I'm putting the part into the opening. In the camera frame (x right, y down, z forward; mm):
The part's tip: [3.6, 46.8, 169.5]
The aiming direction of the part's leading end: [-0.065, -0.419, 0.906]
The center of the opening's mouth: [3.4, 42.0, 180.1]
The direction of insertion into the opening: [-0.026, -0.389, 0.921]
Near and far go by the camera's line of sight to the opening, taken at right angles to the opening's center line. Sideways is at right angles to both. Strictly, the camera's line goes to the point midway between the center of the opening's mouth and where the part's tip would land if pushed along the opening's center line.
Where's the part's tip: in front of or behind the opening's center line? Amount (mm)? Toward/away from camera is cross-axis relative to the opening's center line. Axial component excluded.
0.3 mm behind
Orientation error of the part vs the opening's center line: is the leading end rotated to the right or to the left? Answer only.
Left
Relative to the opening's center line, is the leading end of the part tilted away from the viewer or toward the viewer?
Toward
